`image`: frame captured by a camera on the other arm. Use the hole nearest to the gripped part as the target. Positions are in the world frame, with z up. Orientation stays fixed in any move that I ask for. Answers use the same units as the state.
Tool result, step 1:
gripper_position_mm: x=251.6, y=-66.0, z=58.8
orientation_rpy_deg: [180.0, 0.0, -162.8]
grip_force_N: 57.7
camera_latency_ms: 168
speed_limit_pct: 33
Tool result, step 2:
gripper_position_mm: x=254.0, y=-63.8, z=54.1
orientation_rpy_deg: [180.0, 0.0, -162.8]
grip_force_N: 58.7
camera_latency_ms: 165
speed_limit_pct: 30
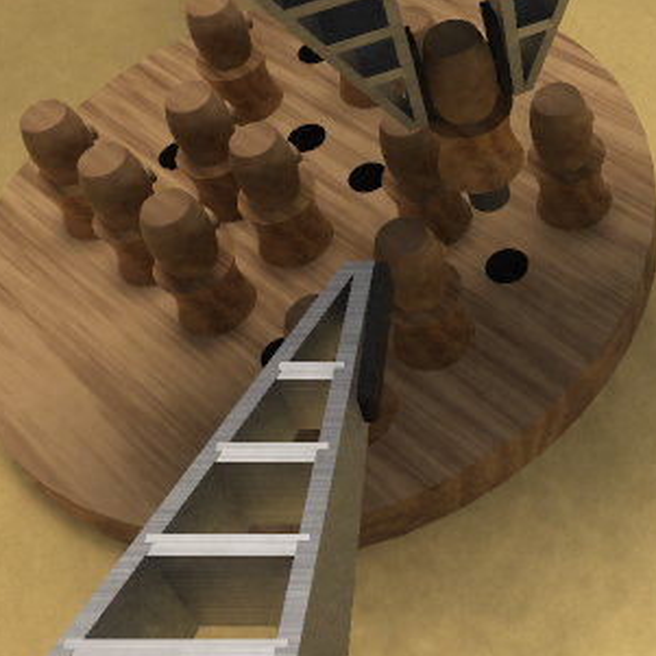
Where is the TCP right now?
x=254.0, y=-63.8, z=54.1

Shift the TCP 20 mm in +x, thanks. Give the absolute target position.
x=274.0, y=-63.8, z=54.1

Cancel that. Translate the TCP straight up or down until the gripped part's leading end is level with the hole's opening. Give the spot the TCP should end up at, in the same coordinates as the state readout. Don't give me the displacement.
x=254.0, y=-63.8, z=34.9

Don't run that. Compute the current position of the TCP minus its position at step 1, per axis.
x=2.4, y=2.2, z=-4.7
